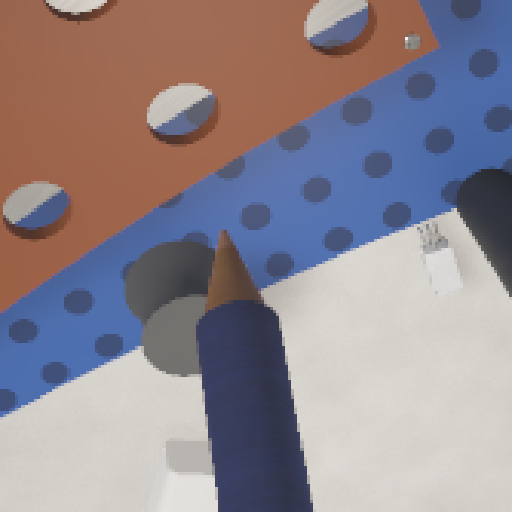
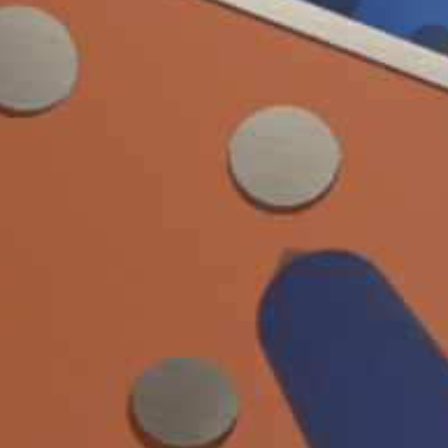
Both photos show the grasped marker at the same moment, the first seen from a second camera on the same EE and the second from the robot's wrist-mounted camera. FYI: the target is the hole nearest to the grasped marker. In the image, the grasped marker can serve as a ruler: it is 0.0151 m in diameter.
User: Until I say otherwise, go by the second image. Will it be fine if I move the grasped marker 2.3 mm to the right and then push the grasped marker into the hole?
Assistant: No. That move goes the wrong way. Swing the grasped marker's tail end 12° to the left, pivoting on its leading end. Move the grasped marker 2.3 mm to the left. Then push it straight in.
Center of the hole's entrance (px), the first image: (183, 115)
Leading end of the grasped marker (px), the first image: (223, 231)
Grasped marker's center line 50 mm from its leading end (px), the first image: (255, 444)
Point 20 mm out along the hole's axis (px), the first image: (202, 157)
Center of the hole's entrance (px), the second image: (283, 161)
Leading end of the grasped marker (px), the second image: (287, 252)
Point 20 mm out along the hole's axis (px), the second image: (277, 196)
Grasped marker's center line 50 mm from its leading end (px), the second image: (379, 403)
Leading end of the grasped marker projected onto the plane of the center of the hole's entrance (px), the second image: (299, 160)
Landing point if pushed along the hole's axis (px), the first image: (177, 122)
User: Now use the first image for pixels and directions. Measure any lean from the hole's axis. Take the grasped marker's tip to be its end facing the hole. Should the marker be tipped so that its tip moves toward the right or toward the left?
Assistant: Its tip should move toward the left.
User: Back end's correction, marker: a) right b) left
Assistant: a
